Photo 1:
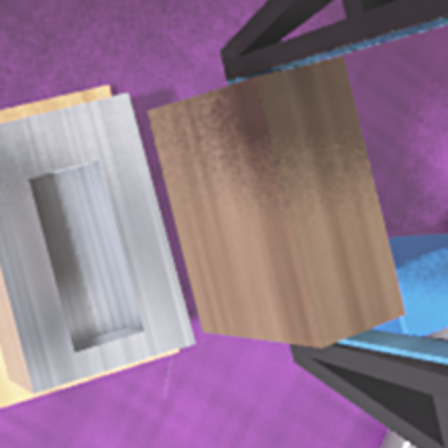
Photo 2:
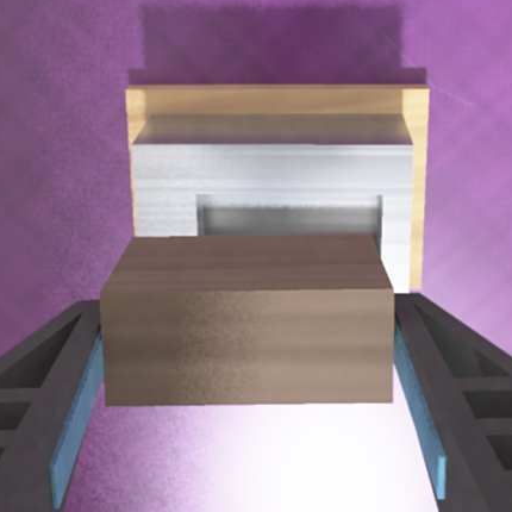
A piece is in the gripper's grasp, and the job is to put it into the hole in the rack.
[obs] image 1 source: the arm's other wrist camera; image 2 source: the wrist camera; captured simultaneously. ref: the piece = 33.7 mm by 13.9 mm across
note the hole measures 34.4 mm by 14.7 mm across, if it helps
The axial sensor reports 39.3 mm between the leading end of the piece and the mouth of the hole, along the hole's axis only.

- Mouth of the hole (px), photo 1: (86, 255)
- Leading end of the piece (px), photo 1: (213, 210)
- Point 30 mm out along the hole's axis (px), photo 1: (145, 252)
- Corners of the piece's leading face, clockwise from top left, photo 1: (147, 110), (223, 92), (276, 305), (202, 332)
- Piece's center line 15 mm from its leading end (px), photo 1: (279, 204)
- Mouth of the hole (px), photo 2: (289, 231)
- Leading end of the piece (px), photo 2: (252, 282)
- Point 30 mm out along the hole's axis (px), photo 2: (283, 306)
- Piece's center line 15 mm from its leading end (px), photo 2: (249, 318)
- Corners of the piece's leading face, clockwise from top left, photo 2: (132, 236), (370, 233), (370, 327), (136, 330)
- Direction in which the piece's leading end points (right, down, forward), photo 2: [0.01, -0.17, 0.99]
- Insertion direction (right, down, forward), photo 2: [0.05, -0.31, 0.95]
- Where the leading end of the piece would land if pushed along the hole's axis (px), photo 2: (266, 188)
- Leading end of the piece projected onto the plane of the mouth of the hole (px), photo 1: (121, 223)
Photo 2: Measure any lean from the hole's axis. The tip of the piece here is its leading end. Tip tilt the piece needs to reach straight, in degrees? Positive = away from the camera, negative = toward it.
-8°
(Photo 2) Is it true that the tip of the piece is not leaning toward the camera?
Yes
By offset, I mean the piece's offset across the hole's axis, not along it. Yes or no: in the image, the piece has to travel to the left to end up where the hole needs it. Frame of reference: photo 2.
No
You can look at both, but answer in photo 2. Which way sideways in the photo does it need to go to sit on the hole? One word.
right
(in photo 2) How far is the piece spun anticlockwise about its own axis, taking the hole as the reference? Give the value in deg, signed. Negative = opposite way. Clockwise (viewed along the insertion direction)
0
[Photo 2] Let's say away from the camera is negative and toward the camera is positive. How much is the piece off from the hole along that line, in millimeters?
+8 mm
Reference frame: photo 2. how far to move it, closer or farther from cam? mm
farther, 8 mm
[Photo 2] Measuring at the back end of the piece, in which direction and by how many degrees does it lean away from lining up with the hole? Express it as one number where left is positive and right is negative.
-2°
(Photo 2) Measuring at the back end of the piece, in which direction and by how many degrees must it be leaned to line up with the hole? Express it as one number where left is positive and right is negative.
+2°
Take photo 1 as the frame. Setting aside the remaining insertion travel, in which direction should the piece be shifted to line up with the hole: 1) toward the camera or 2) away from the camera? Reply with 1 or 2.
1
